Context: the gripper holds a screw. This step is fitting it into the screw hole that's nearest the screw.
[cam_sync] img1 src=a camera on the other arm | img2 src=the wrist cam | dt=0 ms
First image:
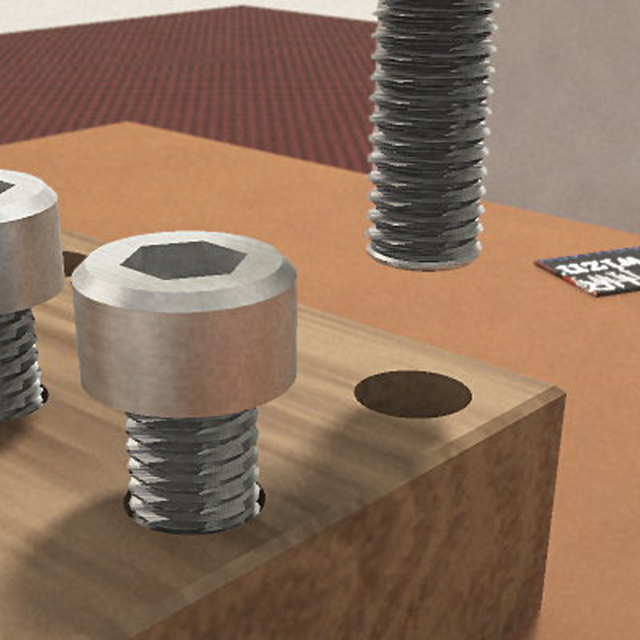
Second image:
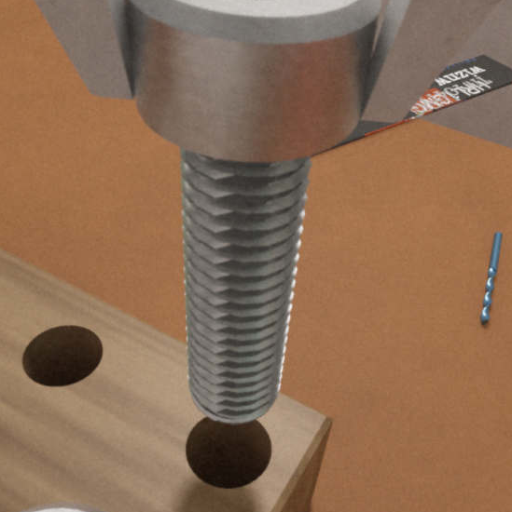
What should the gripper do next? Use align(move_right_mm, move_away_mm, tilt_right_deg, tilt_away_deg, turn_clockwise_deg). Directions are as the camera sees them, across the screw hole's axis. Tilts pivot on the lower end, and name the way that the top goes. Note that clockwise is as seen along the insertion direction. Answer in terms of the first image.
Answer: align(-0.4, 0.2, 0, 0, 0)
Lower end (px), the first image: [422, 254]
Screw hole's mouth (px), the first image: [412, 393]
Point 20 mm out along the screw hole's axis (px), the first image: [418, 288]
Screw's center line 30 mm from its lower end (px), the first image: [432, 72]
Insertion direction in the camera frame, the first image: [-0.01, 0.88, 0.47]
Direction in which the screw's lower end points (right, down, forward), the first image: [-0.01, 0.88, 0.47]
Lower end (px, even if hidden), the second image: [234, 387]
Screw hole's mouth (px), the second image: [228, 447]
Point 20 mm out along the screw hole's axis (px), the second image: [231, 402]
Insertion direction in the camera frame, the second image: [-0.07, 0.71, 0.70]
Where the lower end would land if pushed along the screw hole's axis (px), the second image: [230, 448]
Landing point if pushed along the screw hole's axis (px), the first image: [415, 394]
